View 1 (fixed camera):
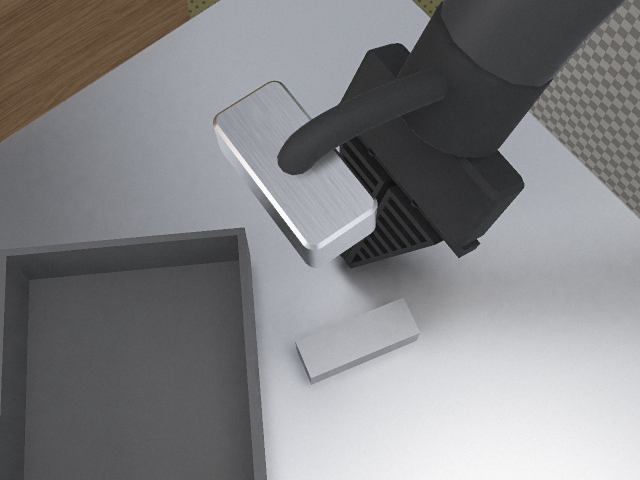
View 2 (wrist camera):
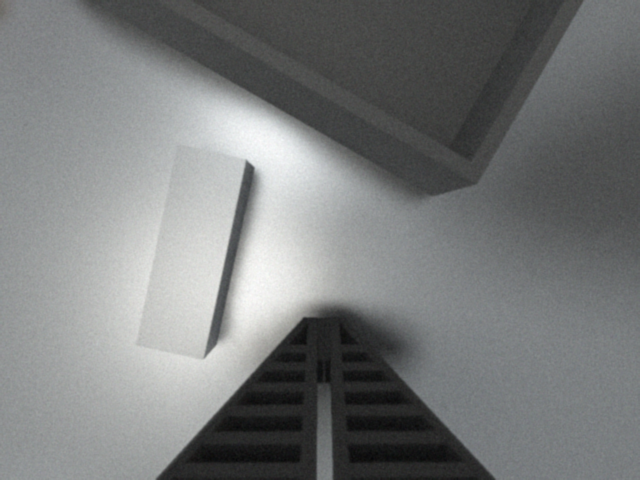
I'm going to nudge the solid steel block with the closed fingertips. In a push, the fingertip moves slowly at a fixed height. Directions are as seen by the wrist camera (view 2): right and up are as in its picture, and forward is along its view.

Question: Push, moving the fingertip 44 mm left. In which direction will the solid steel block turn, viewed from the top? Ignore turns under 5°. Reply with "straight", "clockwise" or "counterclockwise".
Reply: clockwise
